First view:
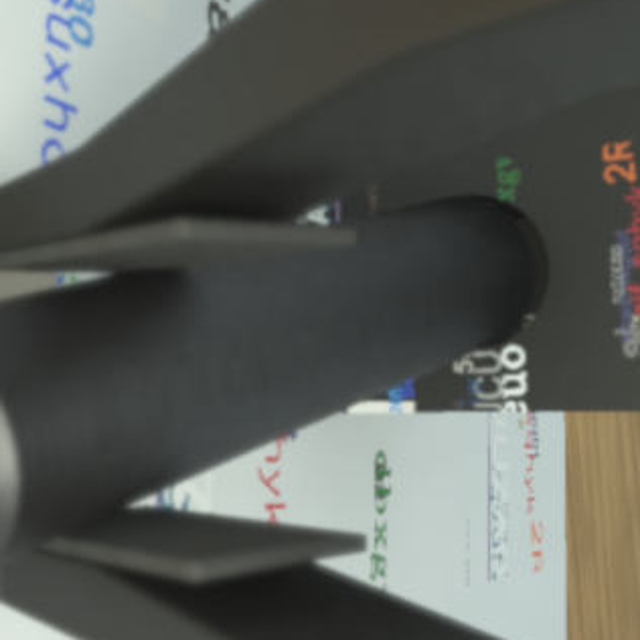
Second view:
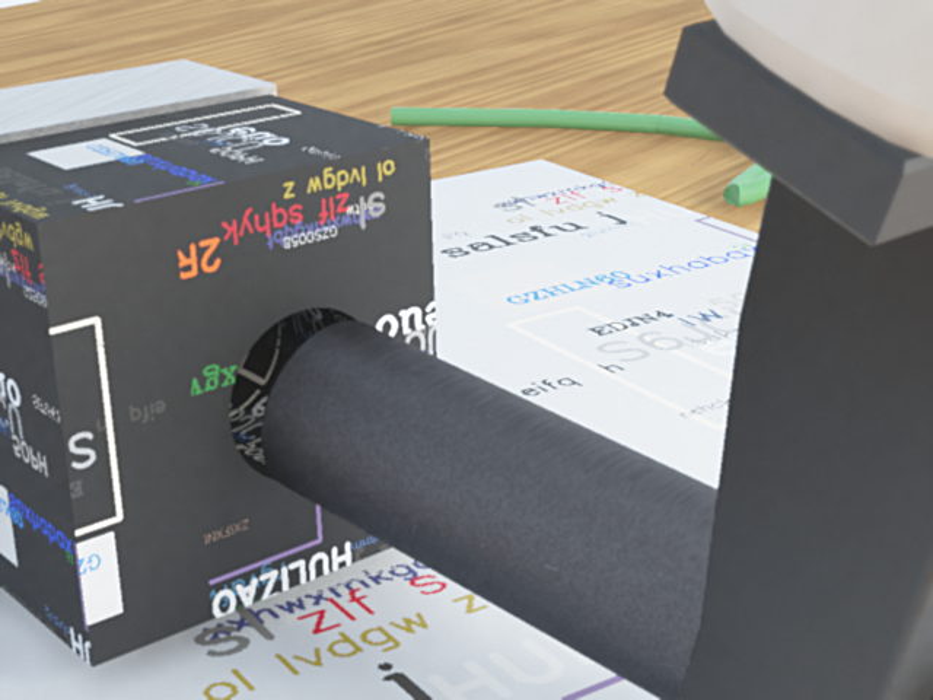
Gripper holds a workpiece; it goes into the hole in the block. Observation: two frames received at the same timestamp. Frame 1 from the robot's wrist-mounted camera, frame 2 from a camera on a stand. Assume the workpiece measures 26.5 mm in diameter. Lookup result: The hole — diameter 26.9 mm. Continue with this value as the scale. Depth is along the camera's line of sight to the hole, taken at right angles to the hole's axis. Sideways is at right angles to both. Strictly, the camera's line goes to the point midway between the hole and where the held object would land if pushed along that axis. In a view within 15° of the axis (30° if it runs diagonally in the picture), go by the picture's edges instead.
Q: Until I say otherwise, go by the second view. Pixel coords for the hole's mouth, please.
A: (307, 395)
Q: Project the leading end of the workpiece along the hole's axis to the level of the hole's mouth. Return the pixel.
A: (307, 395)
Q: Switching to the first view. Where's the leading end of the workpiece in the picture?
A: (464, 271)
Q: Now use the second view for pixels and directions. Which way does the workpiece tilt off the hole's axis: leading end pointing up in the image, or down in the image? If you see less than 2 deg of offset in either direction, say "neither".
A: neither
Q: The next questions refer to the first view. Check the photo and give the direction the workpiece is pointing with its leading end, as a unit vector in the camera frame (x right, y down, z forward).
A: [0.67, -0.21, 0.71]
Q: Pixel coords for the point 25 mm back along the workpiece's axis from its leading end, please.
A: (391, 296)
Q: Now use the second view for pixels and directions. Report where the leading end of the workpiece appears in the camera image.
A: (318, 400)
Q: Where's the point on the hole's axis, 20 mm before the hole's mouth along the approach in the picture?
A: (389, 437)
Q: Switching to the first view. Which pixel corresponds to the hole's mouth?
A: (469, 272)
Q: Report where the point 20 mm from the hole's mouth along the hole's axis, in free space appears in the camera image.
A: (428, 267)
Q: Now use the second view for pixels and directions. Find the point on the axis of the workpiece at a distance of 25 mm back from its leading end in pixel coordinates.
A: (447, 467)
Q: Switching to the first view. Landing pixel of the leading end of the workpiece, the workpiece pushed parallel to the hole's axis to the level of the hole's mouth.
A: (470, 272)
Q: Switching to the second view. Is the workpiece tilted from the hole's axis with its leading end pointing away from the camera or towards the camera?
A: towards
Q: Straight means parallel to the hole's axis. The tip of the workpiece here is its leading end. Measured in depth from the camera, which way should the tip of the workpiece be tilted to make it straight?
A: Away from the camera
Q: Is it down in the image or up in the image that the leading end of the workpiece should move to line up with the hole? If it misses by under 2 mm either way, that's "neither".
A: neither
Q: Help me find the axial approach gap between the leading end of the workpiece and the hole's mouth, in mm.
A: 3
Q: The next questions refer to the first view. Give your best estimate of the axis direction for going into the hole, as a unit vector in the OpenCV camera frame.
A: [0.58, -0.02, 0.82]
